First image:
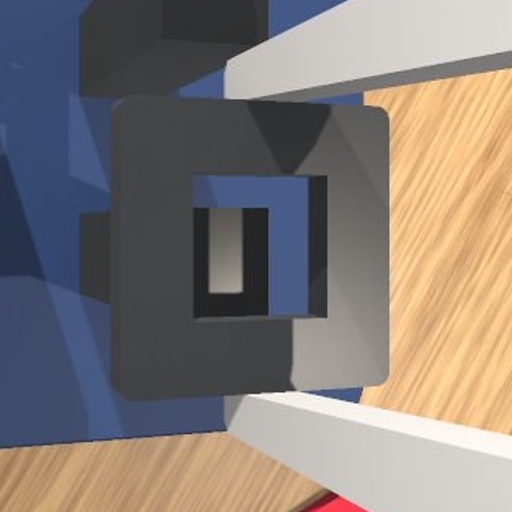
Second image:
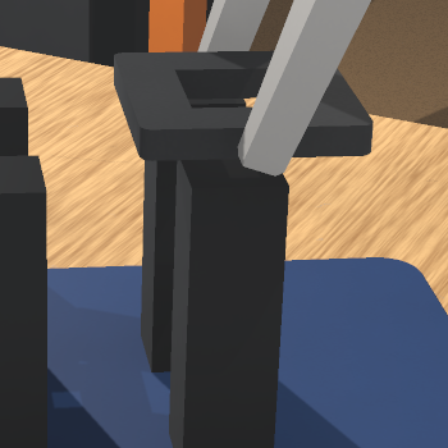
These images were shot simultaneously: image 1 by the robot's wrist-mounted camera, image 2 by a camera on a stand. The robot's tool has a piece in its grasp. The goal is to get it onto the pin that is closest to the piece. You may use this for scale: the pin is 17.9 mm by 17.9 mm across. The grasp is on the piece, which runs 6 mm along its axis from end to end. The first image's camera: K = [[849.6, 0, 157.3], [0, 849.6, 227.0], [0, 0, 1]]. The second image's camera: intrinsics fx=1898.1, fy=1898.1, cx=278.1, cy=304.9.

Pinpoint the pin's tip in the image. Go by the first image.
(216, 264)
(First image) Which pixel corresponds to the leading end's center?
(245, 246)
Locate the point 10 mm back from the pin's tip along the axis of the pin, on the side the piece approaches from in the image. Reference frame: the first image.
(241, 267)
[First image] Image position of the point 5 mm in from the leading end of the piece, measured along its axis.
(259, 246)
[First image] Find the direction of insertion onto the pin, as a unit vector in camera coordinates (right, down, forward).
[-0.30, 0.00, 0.95]
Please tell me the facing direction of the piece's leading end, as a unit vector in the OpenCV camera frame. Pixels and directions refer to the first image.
[-0.30, 0.00, 0.95]
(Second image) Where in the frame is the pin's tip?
(232, 168)
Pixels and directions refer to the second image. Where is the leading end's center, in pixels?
(237, 117)
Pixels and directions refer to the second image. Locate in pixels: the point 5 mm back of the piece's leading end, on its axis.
(238, 91)
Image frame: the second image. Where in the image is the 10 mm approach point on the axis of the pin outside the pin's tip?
(234, 117)
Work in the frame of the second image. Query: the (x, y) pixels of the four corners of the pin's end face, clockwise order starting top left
(177, 152), (270, 150), (289, 185), (191, 188)
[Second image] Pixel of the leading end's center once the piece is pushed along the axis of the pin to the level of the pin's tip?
(235, 162)
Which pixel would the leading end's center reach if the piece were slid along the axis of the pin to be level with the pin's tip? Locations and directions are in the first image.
(222, 245)
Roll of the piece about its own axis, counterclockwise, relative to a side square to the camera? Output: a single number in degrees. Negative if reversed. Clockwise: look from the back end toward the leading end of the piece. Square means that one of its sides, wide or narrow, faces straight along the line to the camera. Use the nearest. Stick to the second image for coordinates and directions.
+11
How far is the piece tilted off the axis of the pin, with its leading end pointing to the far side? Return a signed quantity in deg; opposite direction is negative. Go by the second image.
0
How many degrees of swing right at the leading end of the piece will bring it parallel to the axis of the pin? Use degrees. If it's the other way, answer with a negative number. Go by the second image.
0
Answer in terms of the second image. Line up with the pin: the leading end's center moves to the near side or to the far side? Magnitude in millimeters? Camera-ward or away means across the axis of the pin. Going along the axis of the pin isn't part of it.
near side, 3.2 mm
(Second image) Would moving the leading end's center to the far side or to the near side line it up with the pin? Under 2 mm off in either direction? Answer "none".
near side
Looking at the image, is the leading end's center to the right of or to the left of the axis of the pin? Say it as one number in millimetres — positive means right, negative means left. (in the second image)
+0.5
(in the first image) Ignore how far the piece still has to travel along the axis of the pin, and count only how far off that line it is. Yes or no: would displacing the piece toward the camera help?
Yes
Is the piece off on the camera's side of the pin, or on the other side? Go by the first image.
the other side
